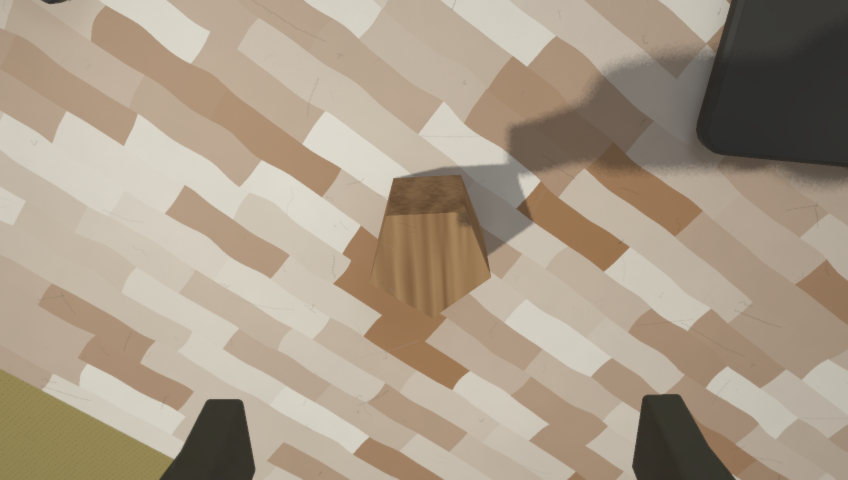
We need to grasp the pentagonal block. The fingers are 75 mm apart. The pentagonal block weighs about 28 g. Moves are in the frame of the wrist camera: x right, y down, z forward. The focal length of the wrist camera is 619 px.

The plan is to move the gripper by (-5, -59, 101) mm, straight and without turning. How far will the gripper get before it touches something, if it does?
All the way
